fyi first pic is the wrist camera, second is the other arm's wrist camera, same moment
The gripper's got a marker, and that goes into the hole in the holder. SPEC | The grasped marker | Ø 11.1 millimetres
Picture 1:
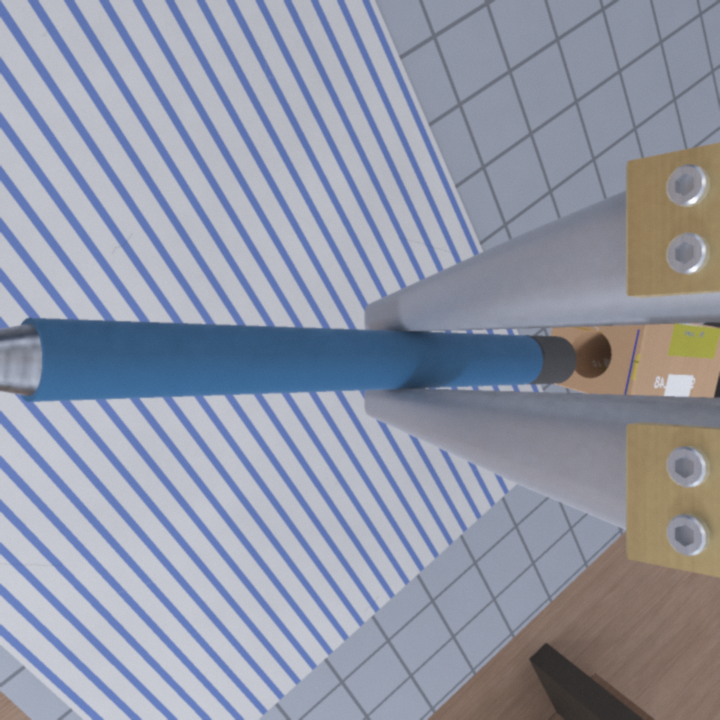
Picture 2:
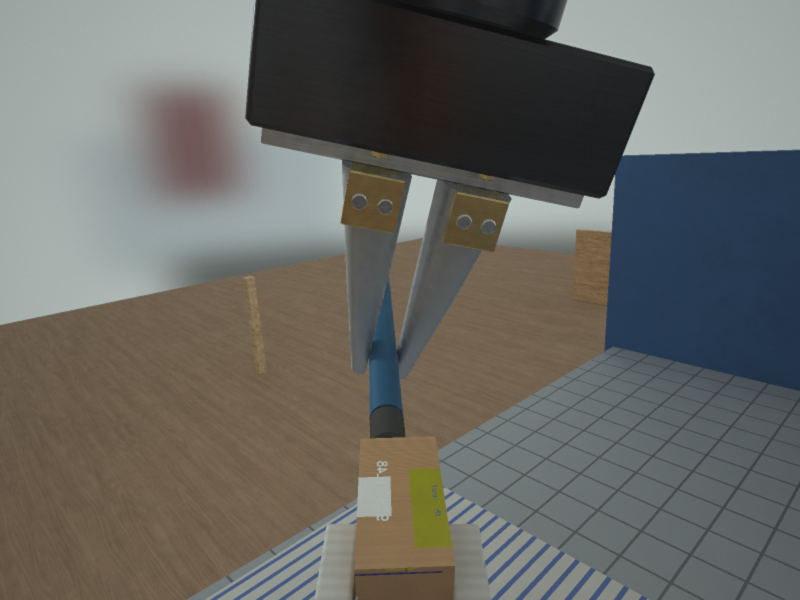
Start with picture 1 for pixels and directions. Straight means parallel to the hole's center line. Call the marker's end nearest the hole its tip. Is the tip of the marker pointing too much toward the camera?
No
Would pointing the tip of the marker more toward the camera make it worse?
No
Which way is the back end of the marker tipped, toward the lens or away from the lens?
Toward the lens
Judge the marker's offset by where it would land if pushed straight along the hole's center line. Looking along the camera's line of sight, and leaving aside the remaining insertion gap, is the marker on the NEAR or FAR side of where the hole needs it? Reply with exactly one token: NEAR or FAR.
FAR
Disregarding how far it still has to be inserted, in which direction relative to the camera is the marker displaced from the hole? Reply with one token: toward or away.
away
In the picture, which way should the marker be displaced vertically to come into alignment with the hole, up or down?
Up
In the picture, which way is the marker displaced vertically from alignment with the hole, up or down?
Down
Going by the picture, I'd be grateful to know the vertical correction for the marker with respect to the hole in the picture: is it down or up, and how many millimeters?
Up, 2 mm
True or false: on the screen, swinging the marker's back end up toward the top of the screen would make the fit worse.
False
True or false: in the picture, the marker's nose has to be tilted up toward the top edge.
False
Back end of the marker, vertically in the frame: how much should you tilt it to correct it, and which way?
2°, up
